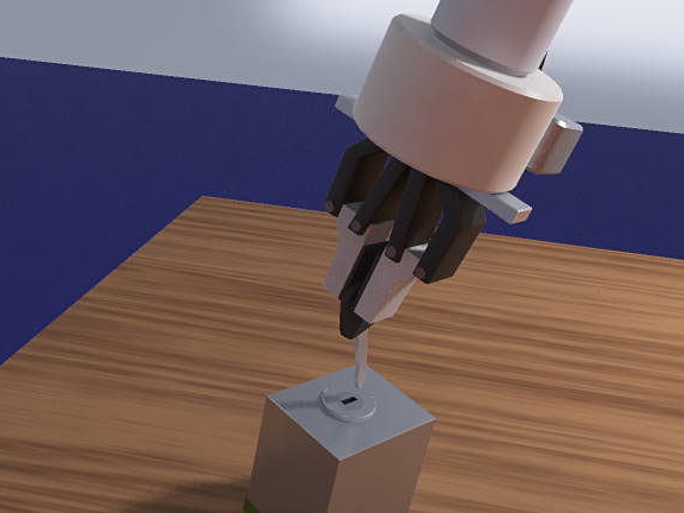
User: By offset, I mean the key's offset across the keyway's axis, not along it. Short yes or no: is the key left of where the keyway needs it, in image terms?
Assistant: No
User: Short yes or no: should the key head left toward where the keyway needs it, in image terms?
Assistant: Yes
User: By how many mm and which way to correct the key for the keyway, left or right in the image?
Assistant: 2.7 mm left
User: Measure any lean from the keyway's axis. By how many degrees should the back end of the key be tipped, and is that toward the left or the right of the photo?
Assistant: 9°, toward the right.
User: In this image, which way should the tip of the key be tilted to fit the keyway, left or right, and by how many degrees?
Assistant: Left, 9 degrees
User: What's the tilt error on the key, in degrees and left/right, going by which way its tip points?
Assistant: 9° right
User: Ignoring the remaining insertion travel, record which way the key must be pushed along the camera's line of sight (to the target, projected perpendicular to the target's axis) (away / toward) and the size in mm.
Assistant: Toward, 2.9 mm
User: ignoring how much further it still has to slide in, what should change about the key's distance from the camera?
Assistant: make it closer
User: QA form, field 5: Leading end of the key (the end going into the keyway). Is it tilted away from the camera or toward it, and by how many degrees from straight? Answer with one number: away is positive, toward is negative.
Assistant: 6°
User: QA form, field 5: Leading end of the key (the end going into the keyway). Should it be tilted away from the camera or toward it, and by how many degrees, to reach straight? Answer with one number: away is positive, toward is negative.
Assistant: -6°
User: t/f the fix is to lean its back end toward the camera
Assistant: false
